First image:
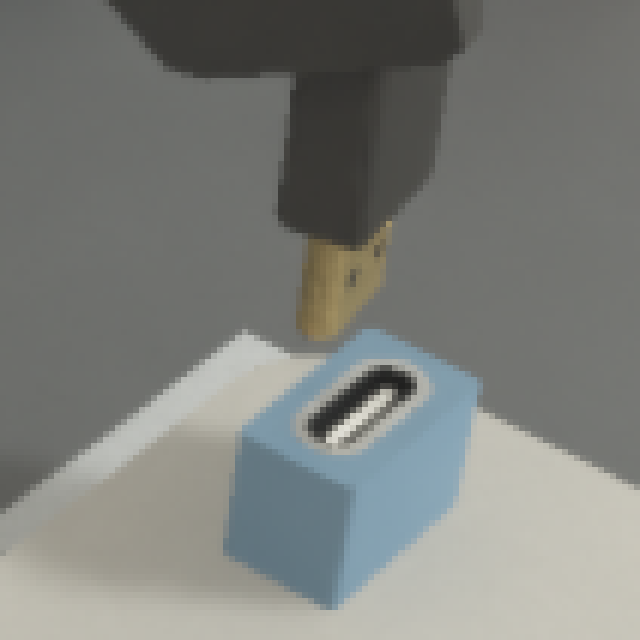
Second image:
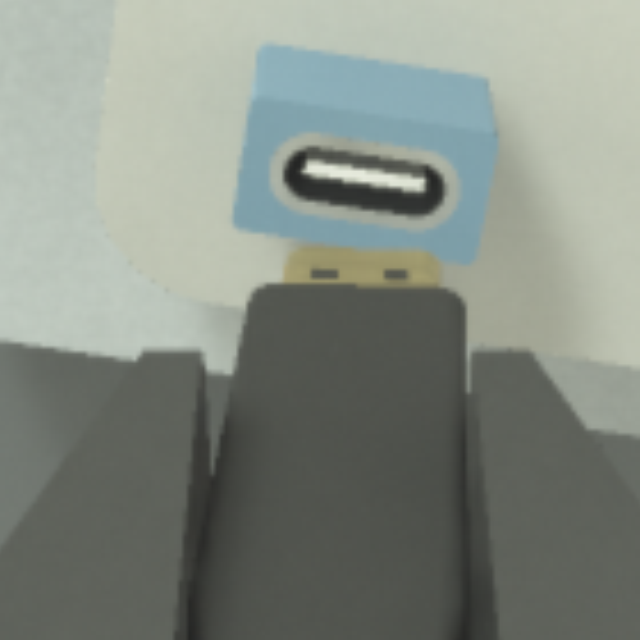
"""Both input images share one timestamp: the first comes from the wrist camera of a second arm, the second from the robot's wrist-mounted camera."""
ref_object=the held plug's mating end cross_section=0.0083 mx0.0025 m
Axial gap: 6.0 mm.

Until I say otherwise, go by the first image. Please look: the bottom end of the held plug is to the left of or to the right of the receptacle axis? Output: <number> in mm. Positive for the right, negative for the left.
-2
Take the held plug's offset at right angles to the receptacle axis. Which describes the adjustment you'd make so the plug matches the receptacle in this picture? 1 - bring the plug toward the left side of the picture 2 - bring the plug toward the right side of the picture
2
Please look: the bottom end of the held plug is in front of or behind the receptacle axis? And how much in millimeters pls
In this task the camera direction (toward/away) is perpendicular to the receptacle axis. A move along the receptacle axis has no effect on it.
1 mm behind
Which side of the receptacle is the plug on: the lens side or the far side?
the far side
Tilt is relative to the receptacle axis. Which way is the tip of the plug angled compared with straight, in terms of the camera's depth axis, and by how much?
Toward the camera, 3°
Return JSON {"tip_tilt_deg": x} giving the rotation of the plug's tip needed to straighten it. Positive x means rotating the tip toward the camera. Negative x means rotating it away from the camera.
{"tip_tilt_deg": -3}
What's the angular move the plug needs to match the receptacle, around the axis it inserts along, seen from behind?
9 degrees clockwise
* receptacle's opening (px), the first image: (362, 405)
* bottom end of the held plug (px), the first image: (338, 306)
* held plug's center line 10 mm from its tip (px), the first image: (361, 153)
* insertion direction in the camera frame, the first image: [-0.10, 0.76, 0.64]
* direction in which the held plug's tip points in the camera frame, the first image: [-0.09, 0.79, 0.60]
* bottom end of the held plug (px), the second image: (363, 267)
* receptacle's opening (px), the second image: (364, 181)
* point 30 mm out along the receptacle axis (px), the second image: (366, 460)
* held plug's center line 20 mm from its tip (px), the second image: (343, 472)
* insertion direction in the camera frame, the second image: [0.02, -0.28, 0.96]
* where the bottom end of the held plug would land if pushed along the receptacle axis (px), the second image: (362, 221)
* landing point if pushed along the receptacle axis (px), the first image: (325, 390)
